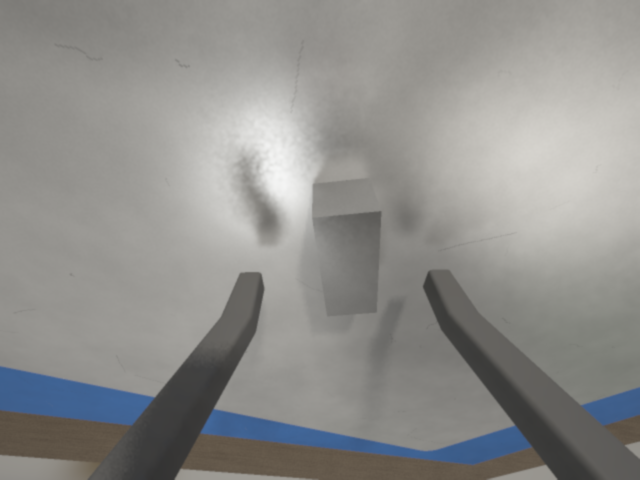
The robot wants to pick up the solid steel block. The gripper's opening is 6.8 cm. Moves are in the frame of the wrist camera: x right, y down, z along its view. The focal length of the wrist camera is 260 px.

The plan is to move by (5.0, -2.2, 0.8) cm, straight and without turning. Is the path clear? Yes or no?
No

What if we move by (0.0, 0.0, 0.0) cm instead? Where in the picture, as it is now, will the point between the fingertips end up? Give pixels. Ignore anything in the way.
(345, 280)
